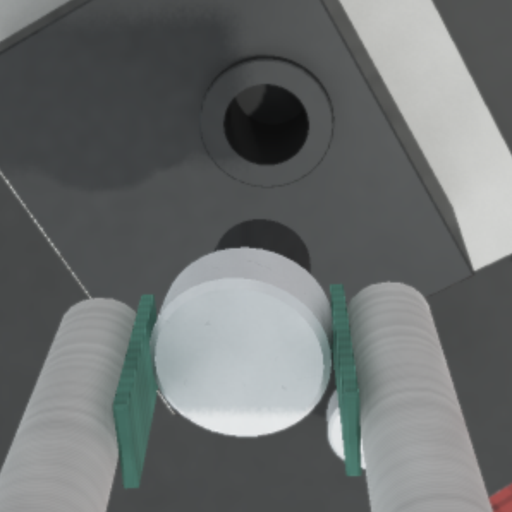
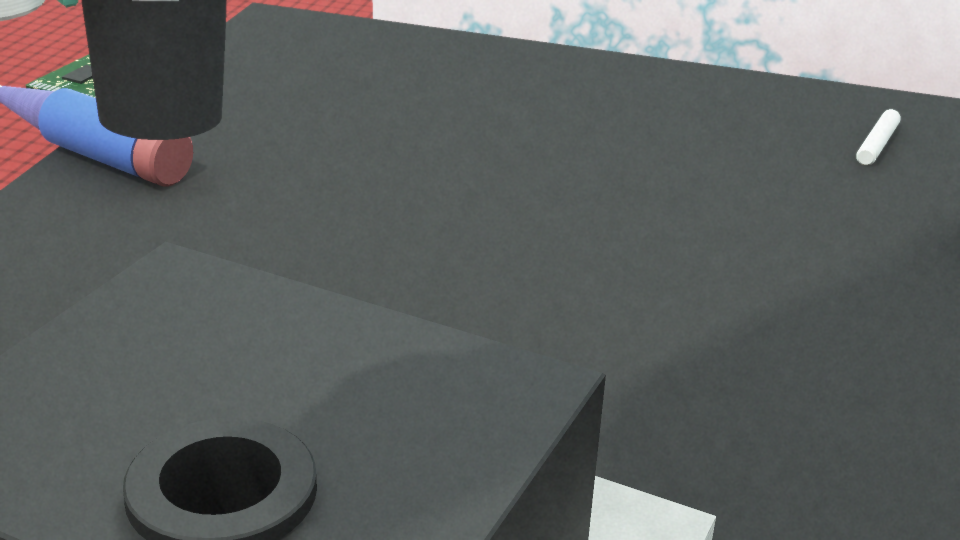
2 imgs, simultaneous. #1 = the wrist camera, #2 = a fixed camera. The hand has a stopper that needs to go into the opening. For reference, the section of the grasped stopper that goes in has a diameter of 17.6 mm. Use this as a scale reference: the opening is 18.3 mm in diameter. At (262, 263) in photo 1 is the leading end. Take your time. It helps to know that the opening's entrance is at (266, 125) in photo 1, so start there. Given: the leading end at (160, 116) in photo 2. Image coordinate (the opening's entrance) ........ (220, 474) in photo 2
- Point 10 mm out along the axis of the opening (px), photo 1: (263, 140)
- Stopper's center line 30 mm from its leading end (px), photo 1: (239, 362)
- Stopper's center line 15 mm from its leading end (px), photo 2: (155, 4)
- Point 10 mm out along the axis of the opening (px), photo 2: (216, 421)
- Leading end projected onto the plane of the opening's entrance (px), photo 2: (195, 462)
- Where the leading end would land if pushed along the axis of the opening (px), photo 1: (276, 145)

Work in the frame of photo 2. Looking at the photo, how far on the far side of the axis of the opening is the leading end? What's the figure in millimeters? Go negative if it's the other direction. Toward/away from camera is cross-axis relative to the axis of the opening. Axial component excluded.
+3.6

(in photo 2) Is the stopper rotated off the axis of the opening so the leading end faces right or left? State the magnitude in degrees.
Left, 3°

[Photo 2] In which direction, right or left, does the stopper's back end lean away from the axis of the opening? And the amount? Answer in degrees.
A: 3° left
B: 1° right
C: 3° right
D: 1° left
C

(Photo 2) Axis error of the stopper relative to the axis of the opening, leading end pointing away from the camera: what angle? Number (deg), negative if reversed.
-1

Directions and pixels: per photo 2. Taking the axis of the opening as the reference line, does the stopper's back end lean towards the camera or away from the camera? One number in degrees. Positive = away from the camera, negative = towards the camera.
+1
